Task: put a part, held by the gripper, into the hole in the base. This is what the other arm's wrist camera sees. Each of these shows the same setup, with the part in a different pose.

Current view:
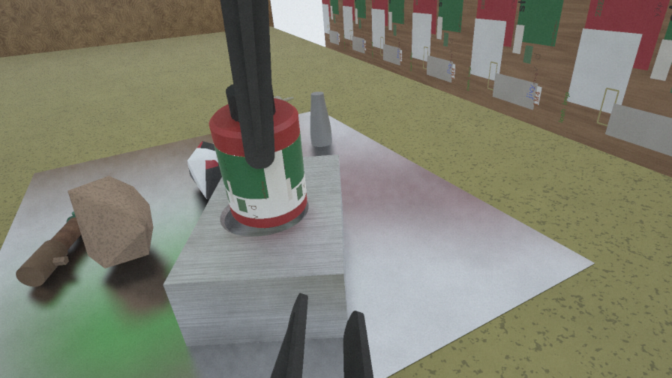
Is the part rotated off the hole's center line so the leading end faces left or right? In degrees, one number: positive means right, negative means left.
0.0

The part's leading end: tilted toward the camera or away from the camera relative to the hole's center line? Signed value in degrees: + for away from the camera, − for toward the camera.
7.4

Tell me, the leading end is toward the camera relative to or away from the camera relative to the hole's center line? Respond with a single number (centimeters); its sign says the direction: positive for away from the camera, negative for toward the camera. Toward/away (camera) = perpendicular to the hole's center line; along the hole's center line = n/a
0.00

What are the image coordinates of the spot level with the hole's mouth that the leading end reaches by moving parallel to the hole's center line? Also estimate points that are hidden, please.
(270, 209)

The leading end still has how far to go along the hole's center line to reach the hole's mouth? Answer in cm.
0.25 cm

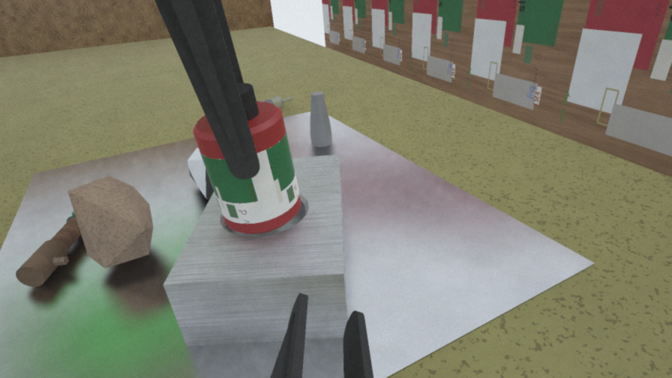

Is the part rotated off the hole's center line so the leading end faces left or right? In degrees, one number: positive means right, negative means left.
4.1

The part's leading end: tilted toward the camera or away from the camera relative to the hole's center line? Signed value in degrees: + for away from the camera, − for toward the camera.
3.2

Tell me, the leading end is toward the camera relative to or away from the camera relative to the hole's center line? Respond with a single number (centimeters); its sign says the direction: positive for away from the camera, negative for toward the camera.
-0.42

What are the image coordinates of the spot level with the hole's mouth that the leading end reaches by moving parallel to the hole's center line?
(264, 214)

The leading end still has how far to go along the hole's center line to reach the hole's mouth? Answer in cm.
0.20 cm

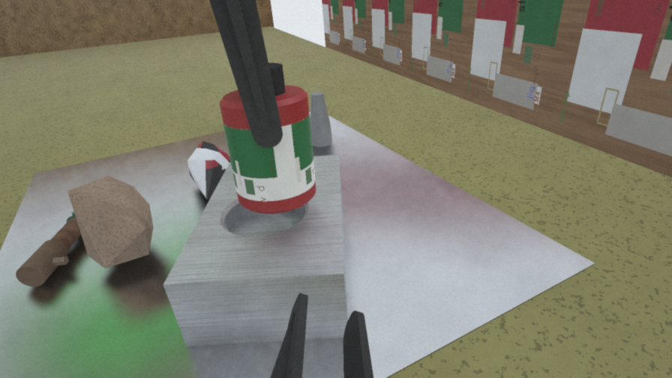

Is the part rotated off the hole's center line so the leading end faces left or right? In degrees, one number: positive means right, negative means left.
-1.3

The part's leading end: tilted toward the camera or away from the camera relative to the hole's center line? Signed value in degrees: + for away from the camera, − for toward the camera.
-1.8

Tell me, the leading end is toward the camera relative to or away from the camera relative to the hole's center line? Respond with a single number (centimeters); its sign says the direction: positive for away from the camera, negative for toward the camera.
-0.32

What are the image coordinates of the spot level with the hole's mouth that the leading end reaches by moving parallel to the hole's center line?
(280, 210)

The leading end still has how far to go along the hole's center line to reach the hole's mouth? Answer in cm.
0.92 cm

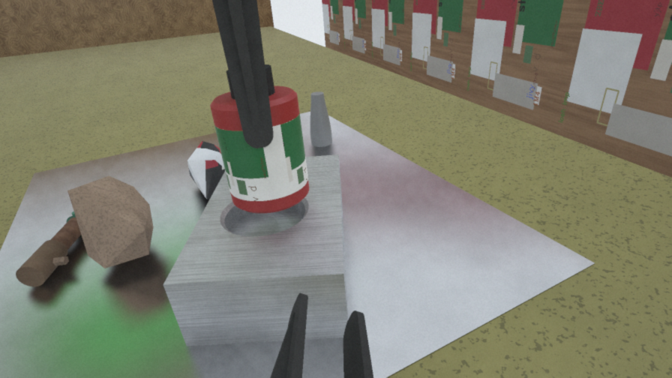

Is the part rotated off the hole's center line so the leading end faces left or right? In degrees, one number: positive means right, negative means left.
0.3

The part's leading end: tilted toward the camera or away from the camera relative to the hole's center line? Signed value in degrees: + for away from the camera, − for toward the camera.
-2.2

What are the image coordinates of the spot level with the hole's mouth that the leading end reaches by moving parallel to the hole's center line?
(274, 209)

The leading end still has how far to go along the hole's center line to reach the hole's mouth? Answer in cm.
0.83 cm
